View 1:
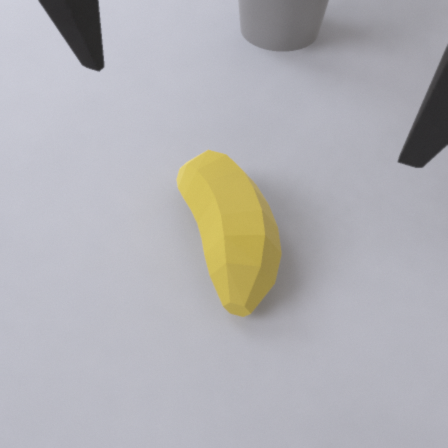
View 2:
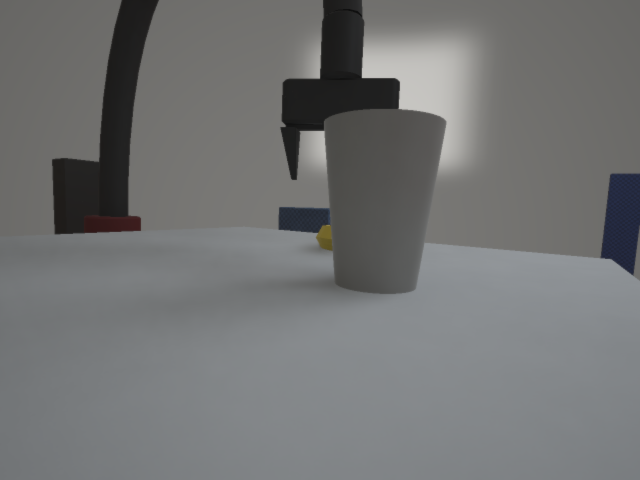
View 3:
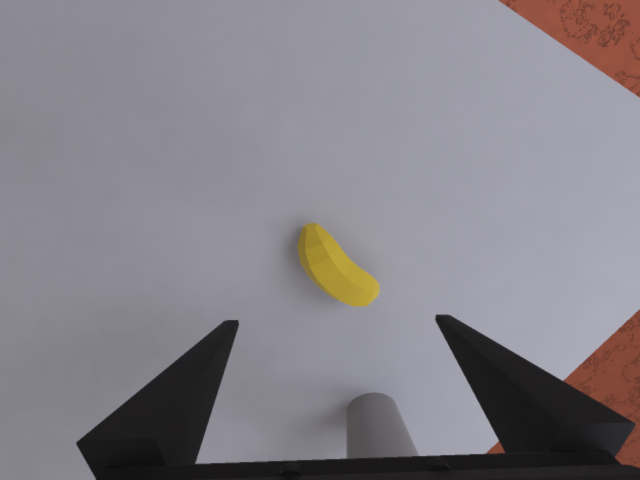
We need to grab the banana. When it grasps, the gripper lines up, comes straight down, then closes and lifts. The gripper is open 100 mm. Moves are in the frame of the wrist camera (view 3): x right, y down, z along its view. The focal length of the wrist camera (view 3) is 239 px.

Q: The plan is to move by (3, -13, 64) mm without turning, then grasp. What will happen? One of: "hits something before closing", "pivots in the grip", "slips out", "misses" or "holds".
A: slips out

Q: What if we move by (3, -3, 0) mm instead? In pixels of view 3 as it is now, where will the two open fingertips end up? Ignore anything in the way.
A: (243, 316) and (440, 311)

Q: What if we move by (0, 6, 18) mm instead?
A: (249, 321) and (420, 317)

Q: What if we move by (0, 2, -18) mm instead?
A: (224, 341) and (454, 335)

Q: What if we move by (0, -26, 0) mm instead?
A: (238, 270) and (435, 265)
